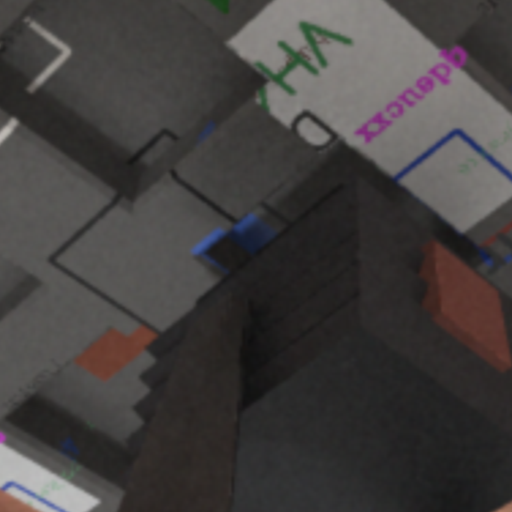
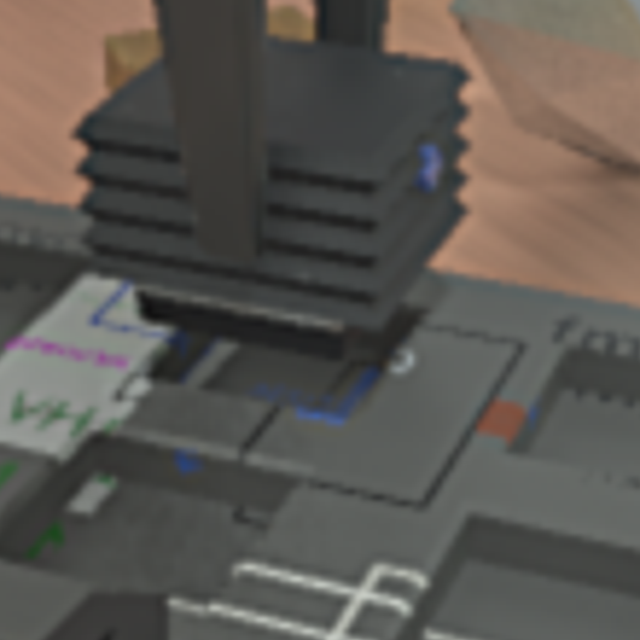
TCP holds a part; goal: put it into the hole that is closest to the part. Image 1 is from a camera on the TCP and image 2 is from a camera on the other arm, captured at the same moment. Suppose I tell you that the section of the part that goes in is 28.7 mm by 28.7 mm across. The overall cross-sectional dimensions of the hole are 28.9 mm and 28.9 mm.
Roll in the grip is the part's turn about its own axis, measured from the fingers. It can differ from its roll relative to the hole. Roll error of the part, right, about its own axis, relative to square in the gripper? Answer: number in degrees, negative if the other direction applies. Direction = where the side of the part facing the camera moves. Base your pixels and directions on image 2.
0

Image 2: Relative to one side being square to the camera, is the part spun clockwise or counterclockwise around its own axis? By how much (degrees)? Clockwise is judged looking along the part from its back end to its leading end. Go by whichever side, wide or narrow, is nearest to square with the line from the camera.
Clockwise, 24°

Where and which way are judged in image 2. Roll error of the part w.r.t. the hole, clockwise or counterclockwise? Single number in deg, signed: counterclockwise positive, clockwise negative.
0
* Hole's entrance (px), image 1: (341,257)
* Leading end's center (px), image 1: (342,292)
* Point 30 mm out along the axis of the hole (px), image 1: (343,431)
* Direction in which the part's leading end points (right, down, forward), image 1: [0.01, -0.48, 0.88]
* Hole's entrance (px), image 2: (283,340)
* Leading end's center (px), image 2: (282,293)
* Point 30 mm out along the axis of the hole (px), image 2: (278,136)
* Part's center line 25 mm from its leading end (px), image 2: (278,120)
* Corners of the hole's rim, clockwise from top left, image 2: (230,275), (421,310), (344,414), (139,372)
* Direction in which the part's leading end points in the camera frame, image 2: [0.03, 0.85, 0.53]
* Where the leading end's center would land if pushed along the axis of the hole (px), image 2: (283,340)
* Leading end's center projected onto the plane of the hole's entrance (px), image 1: (341,257)

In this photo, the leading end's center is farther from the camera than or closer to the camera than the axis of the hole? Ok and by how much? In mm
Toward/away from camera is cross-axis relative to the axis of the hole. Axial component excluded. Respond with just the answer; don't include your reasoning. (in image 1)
0.0 mm
